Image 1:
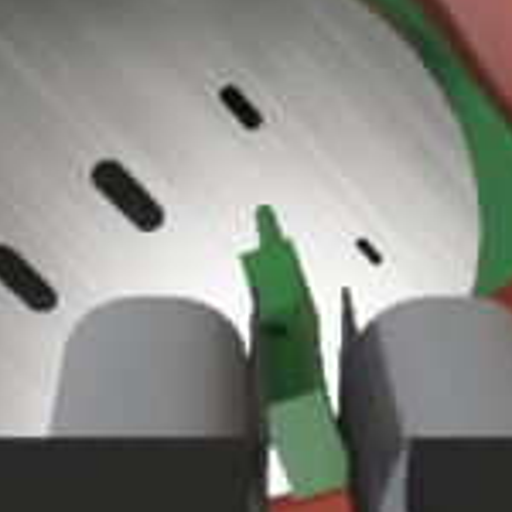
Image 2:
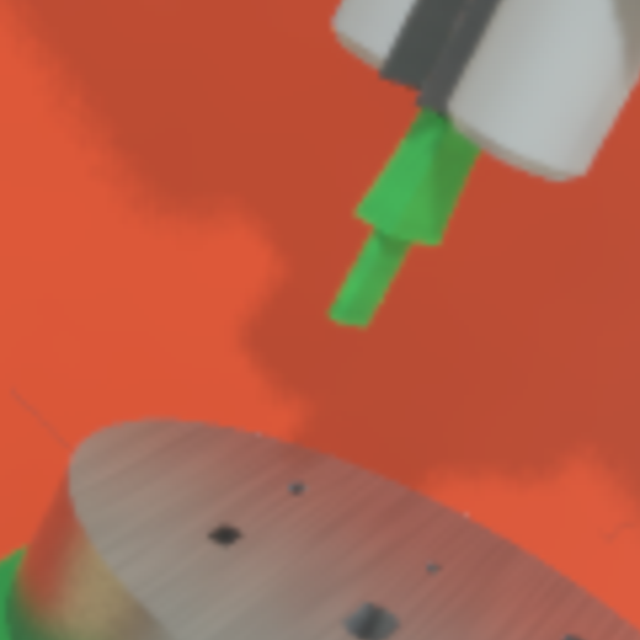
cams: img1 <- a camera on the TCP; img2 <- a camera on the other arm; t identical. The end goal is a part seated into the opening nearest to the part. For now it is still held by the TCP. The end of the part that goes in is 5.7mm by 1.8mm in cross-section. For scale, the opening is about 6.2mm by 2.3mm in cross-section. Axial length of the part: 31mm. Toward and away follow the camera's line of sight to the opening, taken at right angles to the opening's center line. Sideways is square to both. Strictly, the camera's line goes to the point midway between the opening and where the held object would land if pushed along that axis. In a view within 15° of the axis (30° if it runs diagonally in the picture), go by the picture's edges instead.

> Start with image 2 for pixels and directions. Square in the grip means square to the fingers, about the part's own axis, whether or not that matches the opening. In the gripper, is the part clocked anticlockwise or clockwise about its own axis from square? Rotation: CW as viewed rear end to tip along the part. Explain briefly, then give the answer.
Across its tip, its midline runs from (339, 316) to (353, 325)
Square in the fingers, that would run from (341, 317) to (351, 325)
So it's rolled about 19° anticlockwise
=> Anticlockwise
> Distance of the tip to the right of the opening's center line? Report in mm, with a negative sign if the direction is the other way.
0.7
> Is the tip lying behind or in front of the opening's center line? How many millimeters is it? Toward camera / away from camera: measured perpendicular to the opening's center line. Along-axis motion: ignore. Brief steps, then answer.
Image 2: tip at (346, 321), opening at (225, 535)
Image 1: tip at (270, 229), opening at (241, 108)
Let g be the gap along the axis, d the offset away from image 2's camera, and s the offset to the right in image 2
s ≈ 0.7 mm
In image 2 it looks 23.4 mm out along the axis: 0.93 g + 0.36 d = 23.4
In image 1 it looks 1.8 mm across the axis (right is positive): 0.73 d - 0.69 s = 1.8
Solving: g = 24.0 mm, d = 3.1 mm
=> 3.1 mm behind
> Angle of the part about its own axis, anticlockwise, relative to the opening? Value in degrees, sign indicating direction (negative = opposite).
-21
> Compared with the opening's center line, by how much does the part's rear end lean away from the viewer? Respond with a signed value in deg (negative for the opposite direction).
3
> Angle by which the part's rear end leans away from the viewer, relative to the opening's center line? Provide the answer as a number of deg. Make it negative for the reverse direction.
3
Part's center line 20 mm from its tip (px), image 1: (292, 357)
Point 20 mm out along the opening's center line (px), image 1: (246, 185)
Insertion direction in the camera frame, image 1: [0.00, -0.38, 0.92]
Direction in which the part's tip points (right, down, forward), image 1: [-0.04, -0.43, 0.90]
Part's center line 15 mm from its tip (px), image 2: (423, 180)
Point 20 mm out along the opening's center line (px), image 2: (317, 360)
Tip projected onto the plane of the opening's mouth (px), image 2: (237, 528)
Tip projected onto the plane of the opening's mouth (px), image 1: (259, 130)
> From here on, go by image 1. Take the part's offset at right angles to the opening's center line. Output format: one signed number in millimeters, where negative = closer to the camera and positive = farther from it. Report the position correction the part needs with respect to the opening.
-2.8
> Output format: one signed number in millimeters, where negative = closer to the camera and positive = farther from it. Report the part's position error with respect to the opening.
2.8
